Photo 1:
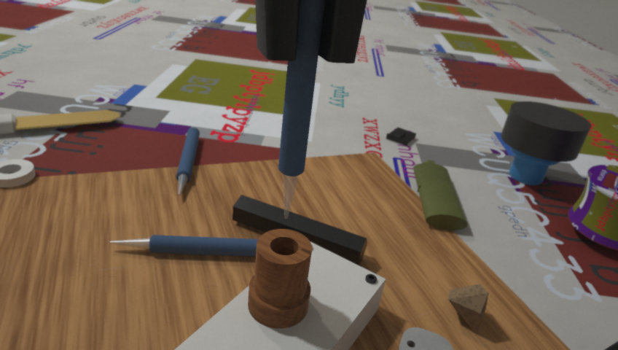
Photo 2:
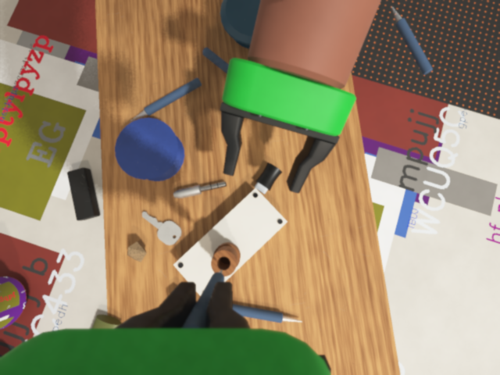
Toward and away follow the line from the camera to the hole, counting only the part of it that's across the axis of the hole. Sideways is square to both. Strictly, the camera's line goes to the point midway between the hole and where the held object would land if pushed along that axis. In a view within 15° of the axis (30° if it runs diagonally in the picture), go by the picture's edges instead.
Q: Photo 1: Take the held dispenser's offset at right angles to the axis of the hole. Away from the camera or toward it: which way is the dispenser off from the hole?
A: away
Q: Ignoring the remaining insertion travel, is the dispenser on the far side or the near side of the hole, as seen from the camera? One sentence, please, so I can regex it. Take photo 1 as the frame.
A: It is on the far side.
